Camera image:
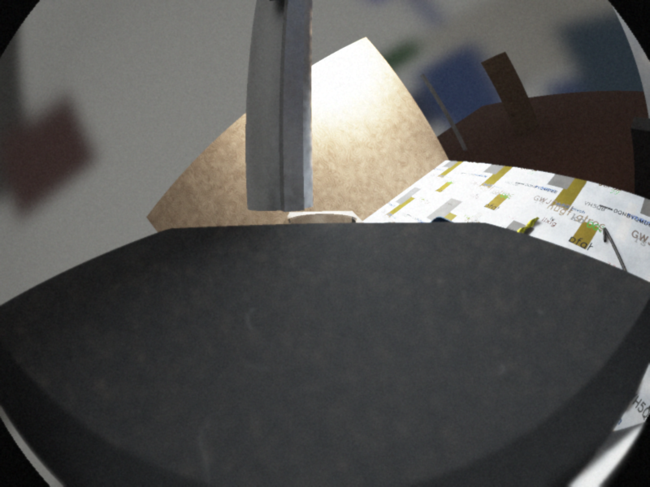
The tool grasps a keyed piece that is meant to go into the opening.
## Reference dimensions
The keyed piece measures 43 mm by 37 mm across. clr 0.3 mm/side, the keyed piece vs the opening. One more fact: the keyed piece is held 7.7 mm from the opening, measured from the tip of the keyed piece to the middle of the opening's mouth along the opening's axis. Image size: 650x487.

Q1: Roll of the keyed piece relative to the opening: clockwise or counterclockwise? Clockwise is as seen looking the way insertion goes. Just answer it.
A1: counterclockwise
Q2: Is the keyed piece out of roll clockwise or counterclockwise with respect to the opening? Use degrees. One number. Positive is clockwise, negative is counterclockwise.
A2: -24
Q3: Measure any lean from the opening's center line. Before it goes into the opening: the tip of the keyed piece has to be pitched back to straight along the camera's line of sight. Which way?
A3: Away from the lens
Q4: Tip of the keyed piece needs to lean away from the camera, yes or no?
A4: Yes
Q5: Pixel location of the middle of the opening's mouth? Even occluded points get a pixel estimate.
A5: x=322, y=219
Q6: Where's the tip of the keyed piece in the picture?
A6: x=280, y=206
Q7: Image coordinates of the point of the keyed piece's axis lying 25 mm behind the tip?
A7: x=279, y=162
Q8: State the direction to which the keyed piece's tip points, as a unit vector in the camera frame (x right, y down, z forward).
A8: [0.01, 0.97, 0.24]
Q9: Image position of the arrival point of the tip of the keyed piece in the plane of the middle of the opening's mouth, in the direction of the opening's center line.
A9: x=280, y=220
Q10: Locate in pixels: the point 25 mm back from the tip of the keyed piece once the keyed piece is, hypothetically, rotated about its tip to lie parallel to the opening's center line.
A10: x=278, y=162
